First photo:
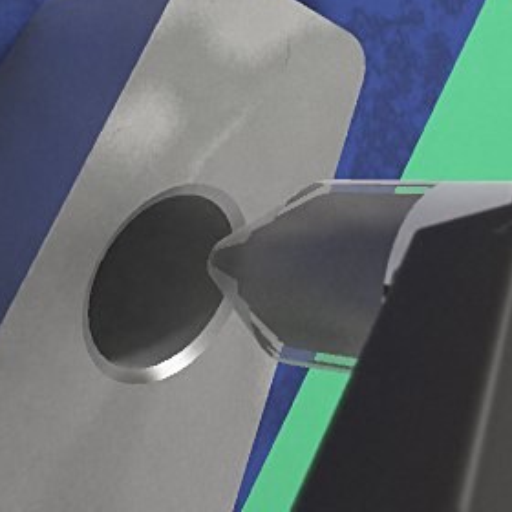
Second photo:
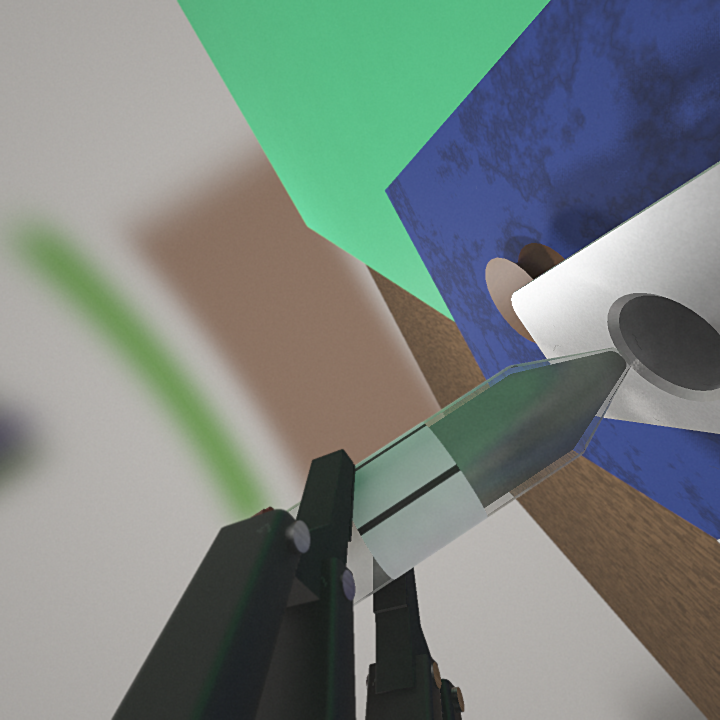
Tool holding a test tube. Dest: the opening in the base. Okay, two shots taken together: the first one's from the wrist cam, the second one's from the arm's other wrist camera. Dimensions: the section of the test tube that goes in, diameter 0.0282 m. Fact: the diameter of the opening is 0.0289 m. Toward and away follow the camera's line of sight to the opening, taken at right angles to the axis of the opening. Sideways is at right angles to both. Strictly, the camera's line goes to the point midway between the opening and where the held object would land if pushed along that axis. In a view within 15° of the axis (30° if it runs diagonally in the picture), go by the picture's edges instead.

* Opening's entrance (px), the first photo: (175, 277)
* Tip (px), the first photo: (224, 258)
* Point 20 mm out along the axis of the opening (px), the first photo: (245, 282)
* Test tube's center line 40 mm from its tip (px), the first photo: (380, 271)
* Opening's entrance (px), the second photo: (662, 347)
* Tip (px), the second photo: (618, 358)
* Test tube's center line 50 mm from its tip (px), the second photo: (464, 460)
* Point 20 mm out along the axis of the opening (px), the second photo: (598, 389)
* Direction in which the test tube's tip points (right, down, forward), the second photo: [0.84, -0.54, 0.04]
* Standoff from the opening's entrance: 8.7 mm
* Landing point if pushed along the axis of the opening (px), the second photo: (645, 341)
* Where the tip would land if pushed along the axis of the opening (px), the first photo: (194, 256)
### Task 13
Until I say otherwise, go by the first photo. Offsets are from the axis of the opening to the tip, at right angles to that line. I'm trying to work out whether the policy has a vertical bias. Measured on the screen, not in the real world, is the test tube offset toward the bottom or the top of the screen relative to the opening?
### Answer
Top
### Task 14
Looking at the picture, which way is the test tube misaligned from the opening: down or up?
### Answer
Up
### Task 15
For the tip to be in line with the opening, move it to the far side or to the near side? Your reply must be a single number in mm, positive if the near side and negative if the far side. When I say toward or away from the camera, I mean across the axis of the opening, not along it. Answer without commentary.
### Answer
2.9
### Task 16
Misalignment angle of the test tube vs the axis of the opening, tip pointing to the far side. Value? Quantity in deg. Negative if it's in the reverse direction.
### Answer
0
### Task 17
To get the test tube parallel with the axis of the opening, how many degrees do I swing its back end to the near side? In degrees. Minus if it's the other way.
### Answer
0
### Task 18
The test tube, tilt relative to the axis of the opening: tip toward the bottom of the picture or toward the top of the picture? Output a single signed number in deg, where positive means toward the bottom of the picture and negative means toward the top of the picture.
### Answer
-1
